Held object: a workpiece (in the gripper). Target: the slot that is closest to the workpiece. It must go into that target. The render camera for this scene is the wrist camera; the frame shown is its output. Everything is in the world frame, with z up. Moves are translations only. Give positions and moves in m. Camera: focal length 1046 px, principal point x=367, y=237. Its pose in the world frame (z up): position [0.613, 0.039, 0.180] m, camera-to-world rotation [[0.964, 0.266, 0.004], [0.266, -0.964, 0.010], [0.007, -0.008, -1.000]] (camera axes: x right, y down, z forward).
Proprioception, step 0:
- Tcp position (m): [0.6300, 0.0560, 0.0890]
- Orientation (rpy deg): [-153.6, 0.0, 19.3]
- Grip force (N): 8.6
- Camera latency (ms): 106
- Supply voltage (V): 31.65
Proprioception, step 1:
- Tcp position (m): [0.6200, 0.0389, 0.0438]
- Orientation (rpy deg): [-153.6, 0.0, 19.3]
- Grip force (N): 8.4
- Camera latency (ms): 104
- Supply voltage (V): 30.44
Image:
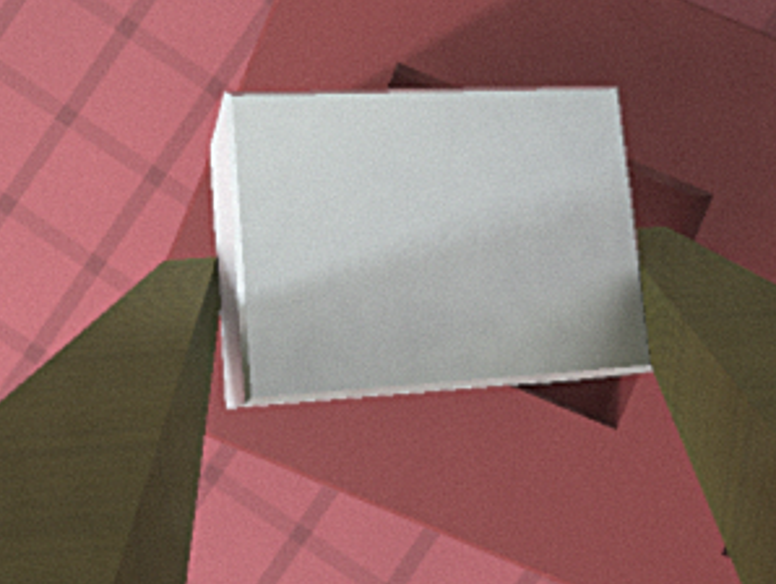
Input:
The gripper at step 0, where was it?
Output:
[0.6300, 0.0560, 0.0890]

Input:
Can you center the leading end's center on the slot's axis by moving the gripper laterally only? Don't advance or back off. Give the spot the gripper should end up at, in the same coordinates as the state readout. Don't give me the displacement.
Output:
[0.6360, 0.0462, 0.0438]
